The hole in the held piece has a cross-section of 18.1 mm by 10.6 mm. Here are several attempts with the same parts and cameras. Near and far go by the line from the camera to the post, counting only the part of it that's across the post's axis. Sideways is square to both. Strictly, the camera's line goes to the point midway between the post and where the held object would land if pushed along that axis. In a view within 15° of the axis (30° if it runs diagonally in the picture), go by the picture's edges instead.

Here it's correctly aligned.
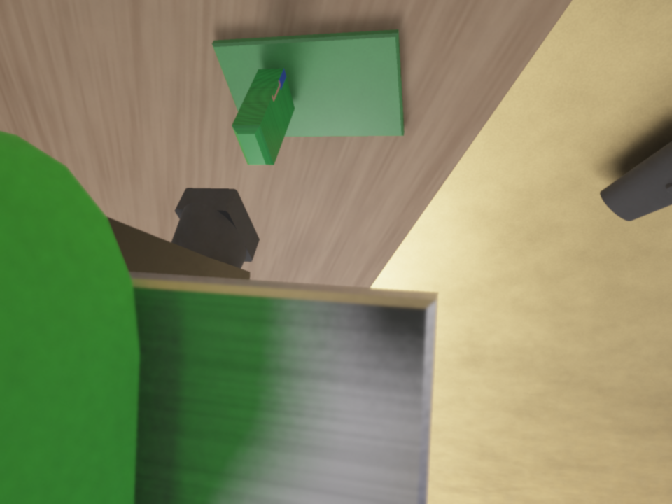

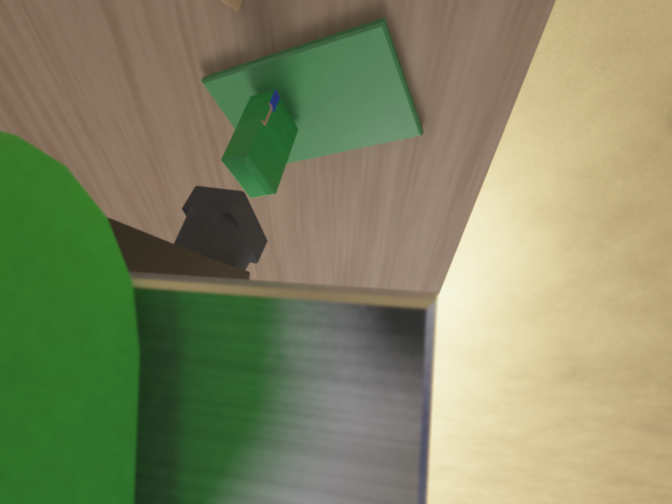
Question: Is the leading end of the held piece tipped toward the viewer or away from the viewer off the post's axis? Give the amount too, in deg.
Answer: Toward, 5.0°

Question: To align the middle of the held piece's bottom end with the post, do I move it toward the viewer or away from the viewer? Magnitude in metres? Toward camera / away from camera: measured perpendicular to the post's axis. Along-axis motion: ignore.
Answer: Toward, 0.0018 m
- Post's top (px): (247, 181)
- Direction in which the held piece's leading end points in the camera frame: [0.28, -0.81, 0.52]

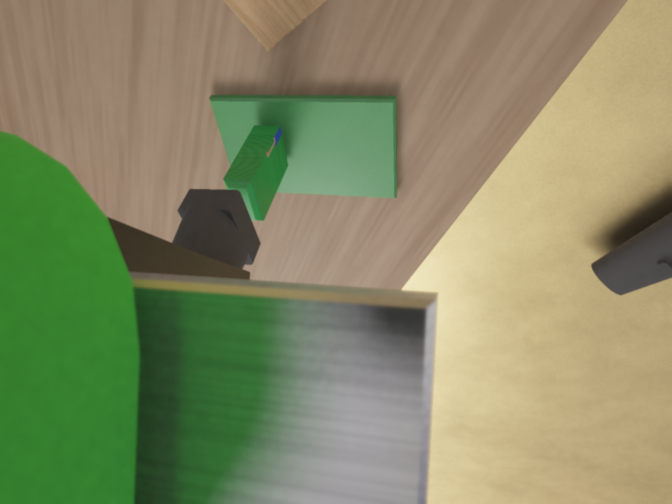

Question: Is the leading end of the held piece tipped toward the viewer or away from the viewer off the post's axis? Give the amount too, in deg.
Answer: Toward, 3.2°

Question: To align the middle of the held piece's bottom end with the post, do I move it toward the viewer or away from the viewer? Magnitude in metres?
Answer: Away, 0.0039 m
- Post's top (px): (242, 204)
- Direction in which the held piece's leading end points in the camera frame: [0.19, -0.76, 0.62]

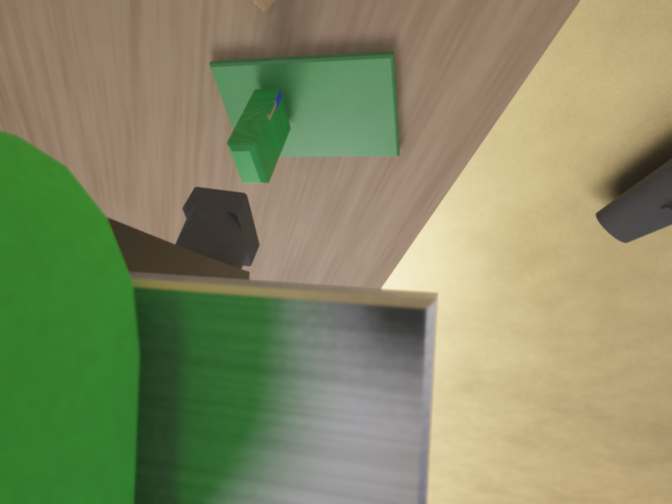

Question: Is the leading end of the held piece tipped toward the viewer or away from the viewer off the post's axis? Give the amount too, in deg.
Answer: Toward, 1.0°

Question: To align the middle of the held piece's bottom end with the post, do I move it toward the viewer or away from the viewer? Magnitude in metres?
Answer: Away, 0.0011 m
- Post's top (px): (246, 167)
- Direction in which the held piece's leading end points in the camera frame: [0.21, -0.76, 0.61]

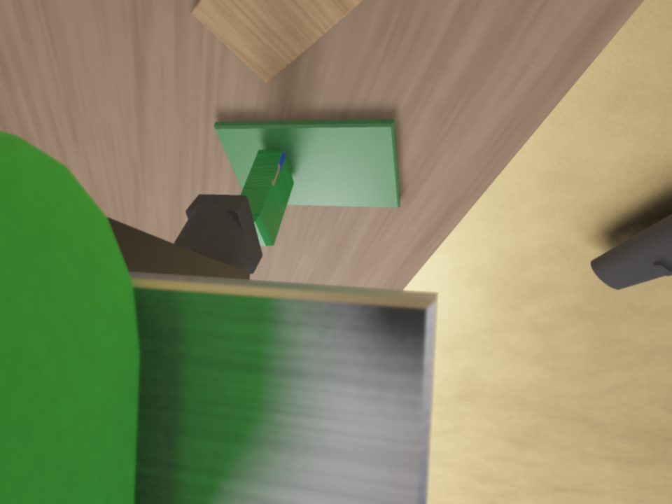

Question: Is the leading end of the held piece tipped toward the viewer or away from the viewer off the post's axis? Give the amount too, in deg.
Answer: Away, 12.3°

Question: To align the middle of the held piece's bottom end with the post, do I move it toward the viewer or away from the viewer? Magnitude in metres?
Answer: Away, 0.0138 m
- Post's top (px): (252, 234)
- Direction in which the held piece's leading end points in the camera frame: [0.21, -0.63, 0.75]

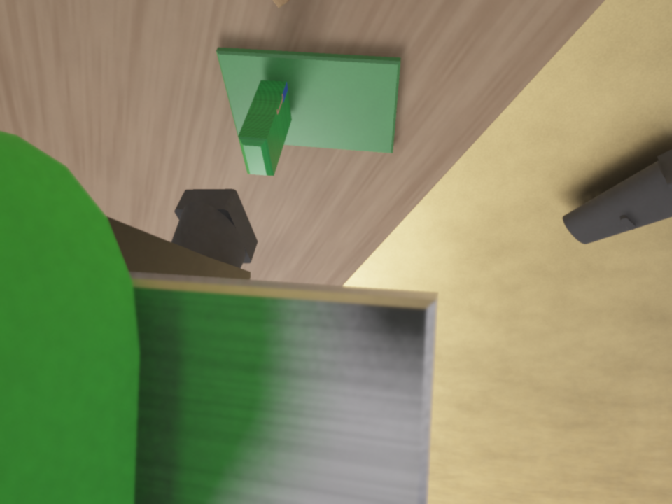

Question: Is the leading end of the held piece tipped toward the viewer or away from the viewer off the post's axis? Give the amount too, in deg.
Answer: Away, 3.1°

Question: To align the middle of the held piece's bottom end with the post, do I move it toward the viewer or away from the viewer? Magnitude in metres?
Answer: Away, 0.0033 m
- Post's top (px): (255, 160)
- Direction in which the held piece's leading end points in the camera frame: [0.15, -0.77, 0.62]
